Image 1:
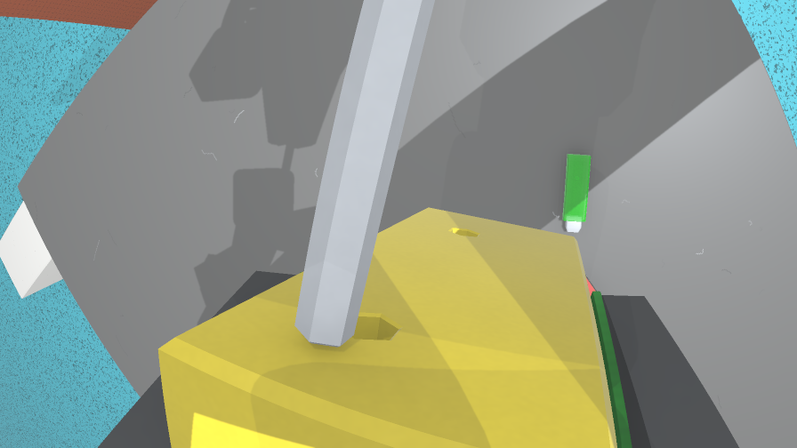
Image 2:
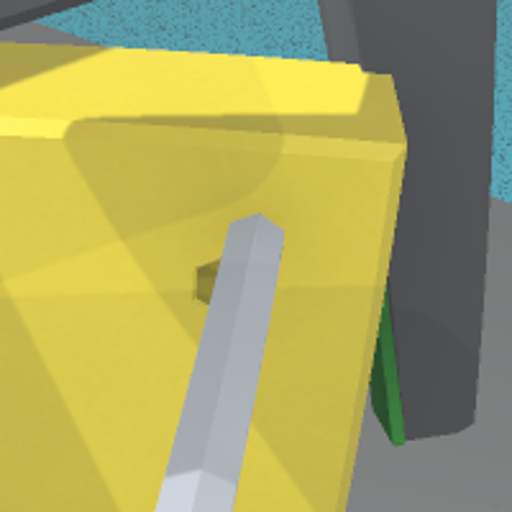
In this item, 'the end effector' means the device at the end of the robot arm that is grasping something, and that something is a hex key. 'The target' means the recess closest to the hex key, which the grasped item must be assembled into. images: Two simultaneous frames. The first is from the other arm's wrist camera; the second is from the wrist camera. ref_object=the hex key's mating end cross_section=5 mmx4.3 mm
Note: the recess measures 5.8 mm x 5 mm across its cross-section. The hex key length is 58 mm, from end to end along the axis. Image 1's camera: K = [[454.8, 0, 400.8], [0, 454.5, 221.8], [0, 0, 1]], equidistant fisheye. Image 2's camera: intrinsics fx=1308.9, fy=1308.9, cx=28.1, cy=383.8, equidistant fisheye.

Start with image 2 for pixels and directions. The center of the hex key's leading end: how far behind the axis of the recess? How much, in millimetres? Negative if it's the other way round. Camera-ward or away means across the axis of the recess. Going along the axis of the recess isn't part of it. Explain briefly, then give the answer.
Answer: Image 2: tip at (256, 238), recess at (227, 287)
Image 1: tip at (323, 333), recess at (368, 325)
Let g be the gap along the axis, d the offset away from image 2's camera, and s the offset to the right in image 2
s ≈ 2.3 mm
In image 2 it looks -4.0 mm out along the axis: 0.55 g + 0.84 d - 0.02 s = -4.0
In image 1 it looks -1.2 mm out along the axis: 0.9 g + 0.42 d + 0.12 s = -1.2
Solving: g = 0.8 mm, d = -5.2 mm
Answer: -5.2
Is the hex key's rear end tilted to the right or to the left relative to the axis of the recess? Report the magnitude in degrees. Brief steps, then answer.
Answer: Tip at (256, 238)
30 mm back along its center line: (199, 490)
If it were straight, that would be at (252, 495)
The difference has a component of 53.2 px to the left
At about 16.43 px/mm, that's 53.2 / 16.43 = 3.2 mm
Its rear end leans asin(3.2 / 30) = 6° that way, so its tip points to the right
Answer: Left, 6°
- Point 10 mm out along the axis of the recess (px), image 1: (382, 221)
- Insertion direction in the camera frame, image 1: [-0.13, 0.97, 0.22]
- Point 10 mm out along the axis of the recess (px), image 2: (224, 359)
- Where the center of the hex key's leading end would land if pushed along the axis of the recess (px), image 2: (256, 232)
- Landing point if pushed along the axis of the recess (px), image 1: (323, 342)
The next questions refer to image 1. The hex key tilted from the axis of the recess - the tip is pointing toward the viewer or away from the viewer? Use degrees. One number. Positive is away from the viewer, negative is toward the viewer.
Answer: 2
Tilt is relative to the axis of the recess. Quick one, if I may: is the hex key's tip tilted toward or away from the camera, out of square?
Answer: Away
